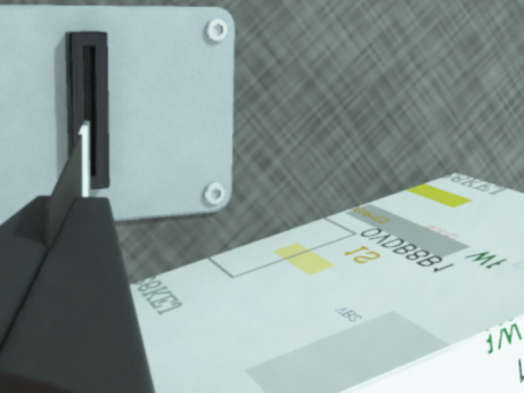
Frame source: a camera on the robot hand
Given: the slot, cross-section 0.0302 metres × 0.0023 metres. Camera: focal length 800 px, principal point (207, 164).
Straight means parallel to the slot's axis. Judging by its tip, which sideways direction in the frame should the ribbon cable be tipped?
Left

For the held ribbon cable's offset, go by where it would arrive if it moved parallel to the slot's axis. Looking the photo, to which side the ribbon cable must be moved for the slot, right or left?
Right

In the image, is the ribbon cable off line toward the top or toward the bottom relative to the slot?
Toward the bottom

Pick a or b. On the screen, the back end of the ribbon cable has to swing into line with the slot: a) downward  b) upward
b

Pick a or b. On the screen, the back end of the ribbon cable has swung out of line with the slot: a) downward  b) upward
a
